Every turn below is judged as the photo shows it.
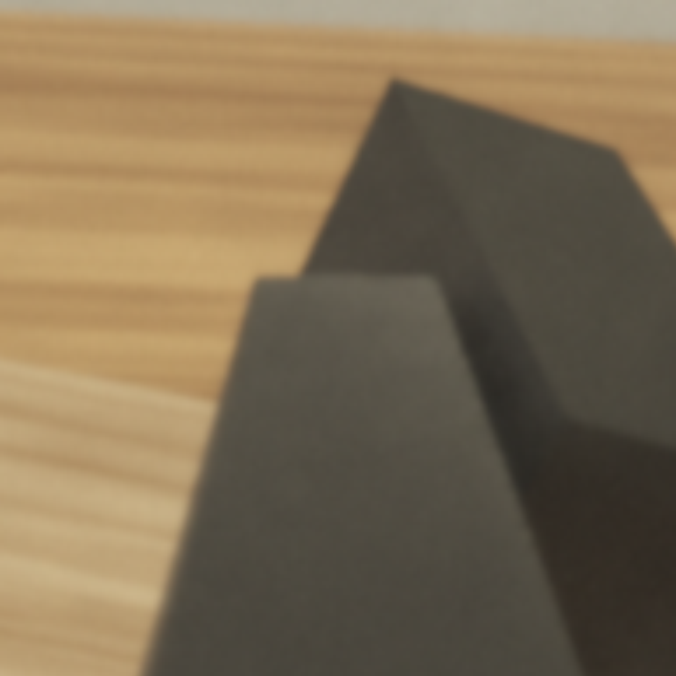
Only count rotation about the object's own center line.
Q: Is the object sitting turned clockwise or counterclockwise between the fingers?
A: clockwise
